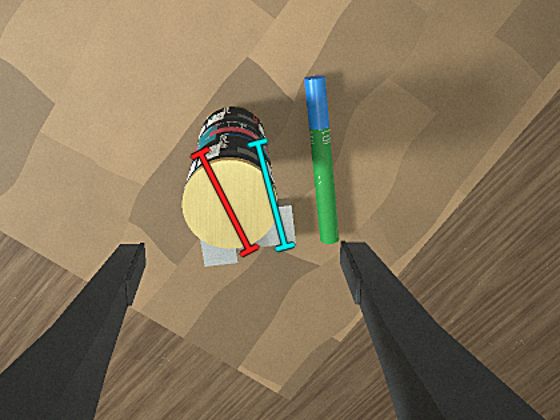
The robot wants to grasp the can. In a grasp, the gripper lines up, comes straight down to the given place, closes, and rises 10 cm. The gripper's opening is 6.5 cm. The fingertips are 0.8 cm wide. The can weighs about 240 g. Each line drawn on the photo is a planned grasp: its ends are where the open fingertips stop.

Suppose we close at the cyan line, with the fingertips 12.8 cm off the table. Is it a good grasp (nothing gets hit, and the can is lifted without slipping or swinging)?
No
